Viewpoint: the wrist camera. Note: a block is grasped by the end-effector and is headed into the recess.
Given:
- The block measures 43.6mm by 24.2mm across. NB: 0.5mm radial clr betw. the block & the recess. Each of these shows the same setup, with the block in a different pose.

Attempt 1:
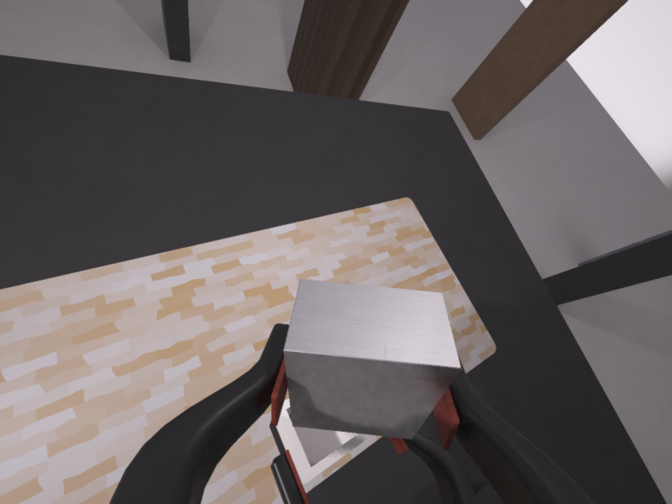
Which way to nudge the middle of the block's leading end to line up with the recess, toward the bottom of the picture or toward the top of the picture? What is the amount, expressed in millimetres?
Up, 3 mm
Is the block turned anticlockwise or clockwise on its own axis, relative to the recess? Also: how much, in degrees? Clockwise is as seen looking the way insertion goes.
Clockwise, 36°
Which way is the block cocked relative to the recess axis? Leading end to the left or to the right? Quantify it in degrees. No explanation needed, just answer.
Right, 10°
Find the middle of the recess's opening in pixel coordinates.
(339, 410)
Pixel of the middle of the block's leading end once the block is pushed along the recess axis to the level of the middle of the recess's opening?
(335, 416)

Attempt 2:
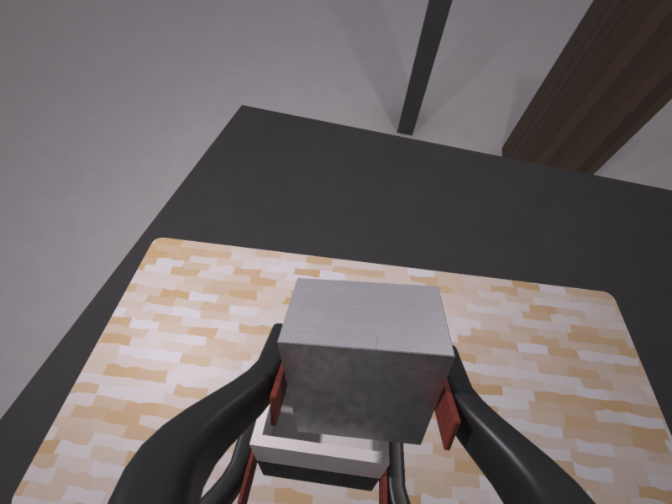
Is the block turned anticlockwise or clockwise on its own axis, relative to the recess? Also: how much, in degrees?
0°
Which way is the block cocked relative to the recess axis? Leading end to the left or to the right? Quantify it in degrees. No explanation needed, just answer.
Right, 5°
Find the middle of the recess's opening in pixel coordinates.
(324, 408)
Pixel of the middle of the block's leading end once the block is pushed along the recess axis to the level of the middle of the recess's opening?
(357, 412)

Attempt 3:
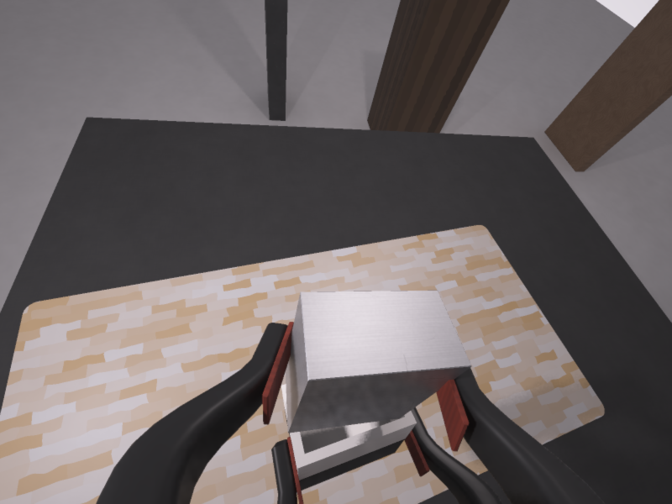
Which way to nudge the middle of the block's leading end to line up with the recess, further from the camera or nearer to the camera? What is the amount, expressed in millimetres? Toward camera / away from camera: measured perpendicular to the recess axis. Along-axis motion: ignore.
Further, 2 mm
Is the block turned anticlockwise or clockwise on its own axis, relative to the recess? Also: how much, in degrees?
Clockwise, 9°
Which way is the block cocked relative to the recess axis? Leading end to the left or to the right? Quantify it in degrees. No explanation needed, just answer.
Left, 9°
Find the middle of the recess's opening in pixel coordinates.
(346, 403)
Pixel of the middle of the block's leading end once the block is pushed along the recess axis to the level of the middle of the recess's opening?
(338, 406)

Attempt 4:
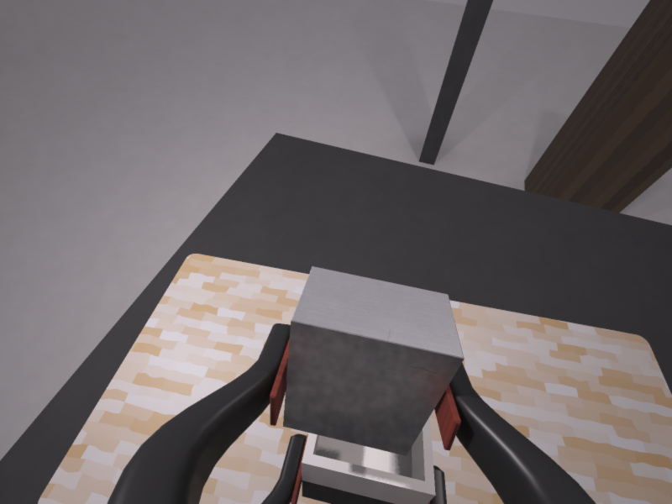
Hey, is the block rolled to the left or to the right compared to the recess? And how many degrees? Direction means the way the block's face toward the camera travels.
Right, 1°
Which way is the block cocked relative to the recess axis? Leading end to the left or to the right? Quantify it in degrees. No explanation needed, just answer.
Left, 2°
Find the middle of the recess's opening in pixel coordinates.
(370, 433)
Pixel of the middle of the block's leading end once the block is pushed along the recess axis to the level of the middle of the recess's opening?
(343, 431)

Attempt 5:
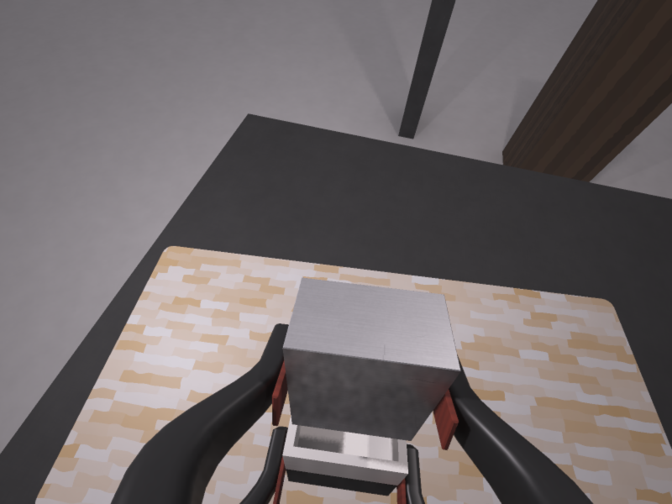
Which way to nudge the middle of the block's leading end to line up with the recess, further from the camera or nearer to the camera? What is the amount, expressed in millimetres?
0 mm
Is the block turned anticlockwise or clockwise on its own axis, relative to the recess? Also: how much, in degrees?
0°
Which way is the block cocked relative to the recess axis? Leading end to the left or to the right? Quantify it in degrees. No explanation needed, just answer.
0°
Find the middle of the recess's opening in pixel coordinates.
(347, 421)
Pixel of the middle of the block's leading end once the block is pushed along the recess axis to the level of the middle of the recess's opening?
(347, 421)

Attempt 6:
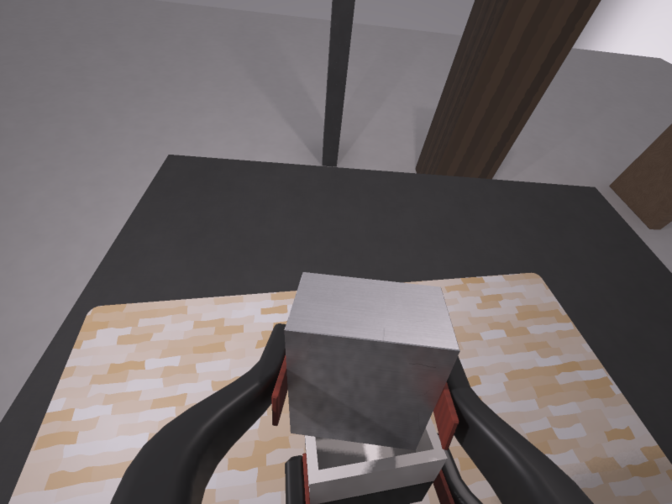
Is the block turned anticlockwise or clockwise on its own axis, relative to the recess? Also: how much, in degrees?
Clockwise, 15°
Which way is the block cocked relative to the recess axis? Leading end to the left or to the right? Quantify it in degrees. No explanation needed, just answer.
Left, 1°
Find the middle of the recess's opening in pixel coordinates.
(369, 424)
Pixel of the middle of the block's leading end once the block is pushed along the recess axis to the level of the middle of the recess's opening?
(351, 423)

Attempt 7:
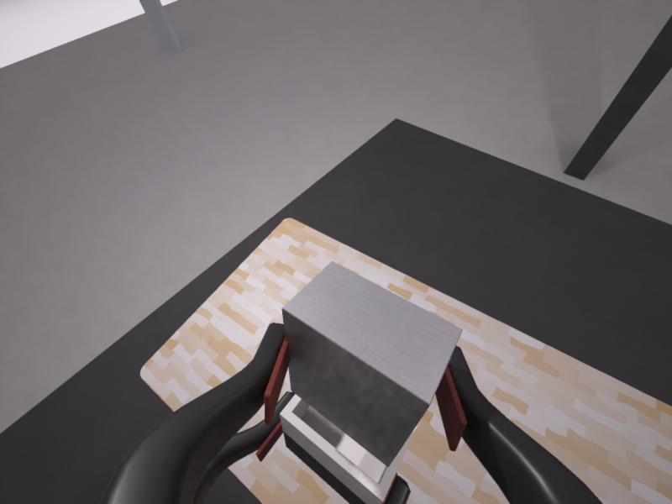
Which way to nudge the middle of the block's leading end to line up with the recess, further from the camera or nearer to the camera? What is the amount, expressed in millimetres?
0 mm
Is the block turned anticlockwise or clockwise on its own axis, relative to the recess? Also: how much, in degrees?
0°
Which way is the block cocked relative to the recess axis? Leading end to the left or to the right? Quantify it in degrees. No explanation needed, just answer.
0°
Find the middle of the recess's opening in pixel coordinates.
(348, 418)
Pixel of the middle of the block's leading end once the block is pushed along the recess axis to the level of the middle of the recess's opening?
(348, 418)

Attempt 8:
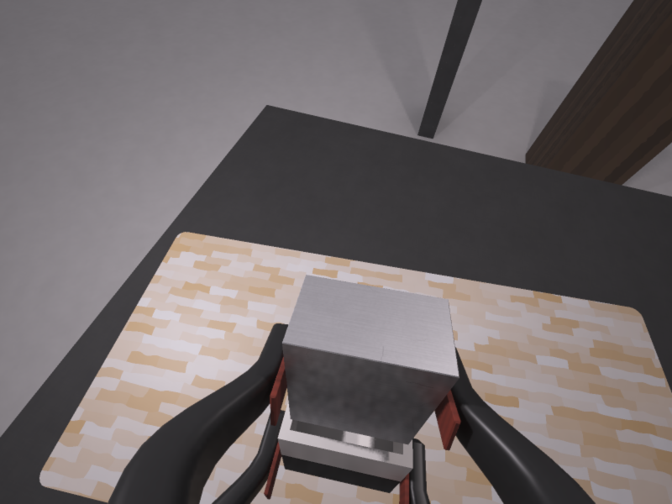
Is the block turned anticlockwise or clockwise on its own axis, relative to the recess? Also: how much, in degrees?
0°
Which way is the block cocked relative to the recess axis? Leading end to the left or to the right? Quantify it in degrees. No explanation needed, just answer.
0°
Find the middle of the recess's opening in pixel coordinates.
(349, 408)
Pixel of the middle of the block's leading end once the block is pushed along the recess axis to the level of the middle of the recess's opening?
(350, 408)
